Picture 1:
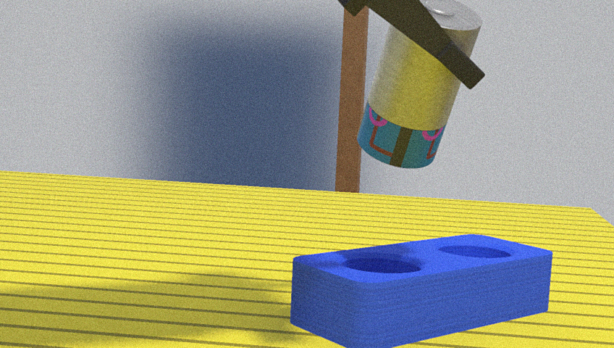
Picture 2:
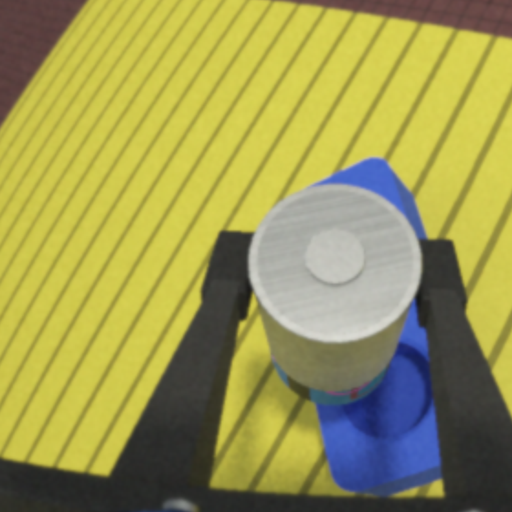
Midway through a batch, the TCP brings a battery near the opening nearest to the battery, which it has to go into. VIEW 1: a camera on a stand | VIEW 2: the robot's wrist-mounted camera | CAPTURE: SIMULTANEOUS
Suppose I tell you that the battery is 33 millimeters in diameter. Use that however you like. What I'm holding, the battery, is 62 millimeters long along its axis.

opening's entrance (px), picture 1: (380, 262)
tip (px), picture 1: (395, 146)
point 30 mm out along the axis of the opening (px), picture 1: (384, 192)
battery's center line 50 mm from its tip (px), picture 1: (431, 36)
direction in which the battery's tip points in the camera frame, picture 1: [-0.22, 0.82, 0.53]
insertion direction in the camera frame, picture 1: [-0.05, 0.99, 0.13]
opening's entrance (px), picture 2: (384, 388)
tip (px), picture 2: (331, 346)
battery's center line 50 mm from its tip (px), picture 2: (334, 279)
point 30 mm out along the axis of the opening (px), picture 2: (345, 367)
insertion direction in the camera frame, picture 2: [0.42, 0.49, 0.76]
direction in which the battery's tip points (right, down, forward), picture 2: [-0.04, 0.53, 0.85]
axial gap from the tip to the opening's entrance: 50 mm
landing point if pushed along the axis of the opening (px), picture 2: (398, 384)
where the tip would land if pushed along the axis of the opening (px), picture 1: (388, 265)

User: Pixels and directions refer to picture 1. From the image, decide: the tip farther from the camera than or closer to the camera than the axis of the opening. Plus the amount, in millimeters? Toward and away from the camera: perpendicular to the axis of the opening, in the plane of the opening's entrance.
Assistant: closer, 4 mm

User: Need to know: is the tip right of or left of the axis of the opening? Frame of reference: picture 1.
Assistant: right

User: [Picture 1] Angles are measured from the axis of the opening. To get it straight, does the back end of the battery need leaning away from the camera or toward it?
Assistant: Away from the camera

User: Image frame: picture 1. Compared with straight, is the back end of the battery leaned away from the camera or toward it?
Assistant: Toward the camera

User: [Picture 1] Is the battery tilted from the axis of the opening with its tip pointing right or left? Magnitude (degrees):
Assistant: left, 13°

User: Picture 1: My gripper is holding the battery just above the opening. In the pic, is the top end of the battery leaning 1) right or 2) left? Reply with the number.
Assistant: 1

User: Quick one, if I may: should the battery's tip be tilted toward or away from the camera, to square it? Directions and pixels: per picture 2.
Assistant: Toward

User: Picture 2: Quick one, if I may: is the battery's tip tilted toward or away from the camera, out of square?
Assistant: Away
